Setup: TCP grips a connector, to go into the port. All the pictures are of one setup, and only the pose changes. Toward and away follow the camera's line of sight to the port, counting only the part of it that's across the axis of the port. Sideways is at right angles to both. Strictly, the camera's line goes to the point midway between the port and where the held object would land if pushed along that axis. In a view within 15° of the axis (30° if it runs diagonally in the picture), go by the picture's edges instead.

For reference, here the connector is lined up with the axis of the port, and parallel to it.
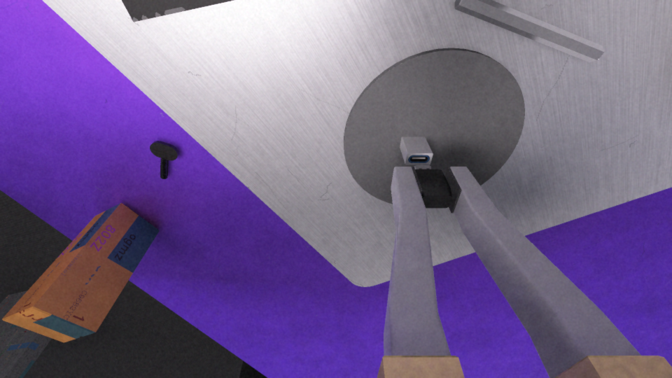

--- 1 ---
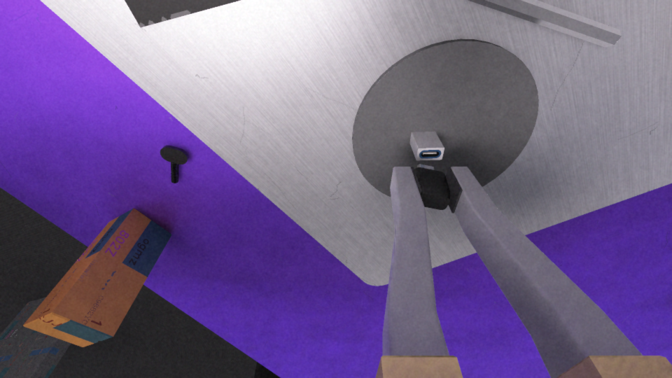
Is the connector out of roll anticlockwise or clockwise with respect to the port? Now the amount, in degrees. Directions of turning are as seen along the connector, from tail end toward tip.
clockwise, 12°
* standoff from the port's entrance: 6.2 mm

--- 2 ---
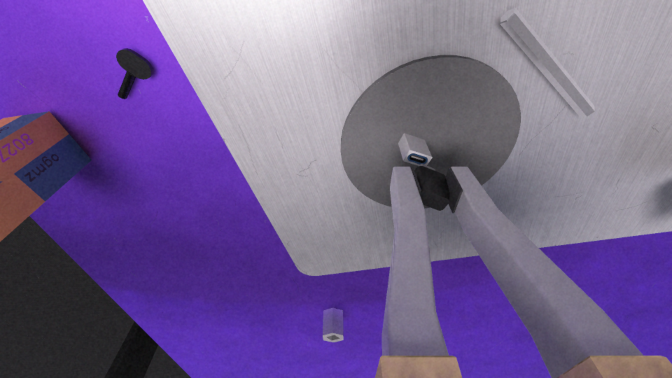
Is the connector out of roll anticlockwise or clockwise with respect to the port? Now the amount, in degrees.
0°
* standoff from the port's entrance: 6.4 mm

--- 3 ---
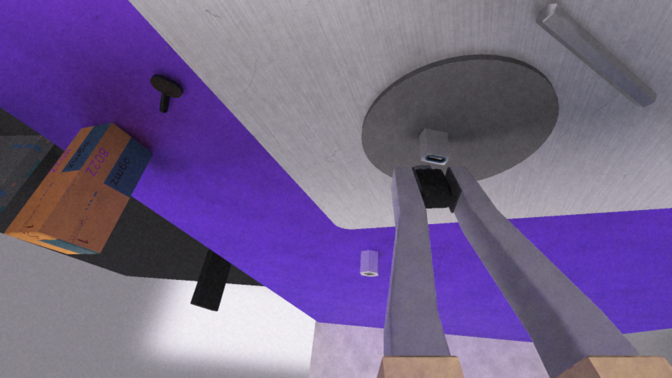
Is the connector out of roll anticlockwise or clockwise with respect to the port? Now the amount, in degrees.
anticlockwise, 14°
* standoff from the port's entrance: 7.5 mm
